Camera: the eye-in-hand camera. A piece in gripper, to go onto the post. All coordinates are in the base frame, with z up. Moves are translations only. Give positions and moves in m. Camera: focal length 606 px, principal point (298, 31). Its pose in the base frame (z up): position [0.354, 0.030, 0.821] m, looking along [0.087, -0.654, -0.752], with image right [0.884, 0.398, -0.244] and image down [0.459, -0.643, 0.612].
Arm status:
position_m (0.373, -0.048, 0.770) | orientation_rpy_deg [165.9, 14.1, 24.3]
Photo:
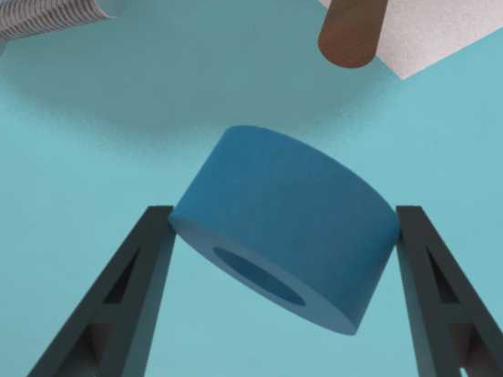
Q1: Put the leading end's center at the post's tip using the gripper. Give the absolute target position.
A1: (0.373, -0.048, 0.737)

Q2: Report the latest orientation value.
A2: [165.9, 14.1, 24.3]

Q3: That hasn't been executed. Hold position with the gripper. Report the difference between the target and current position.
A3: (0.000, 0.000, 0.000)
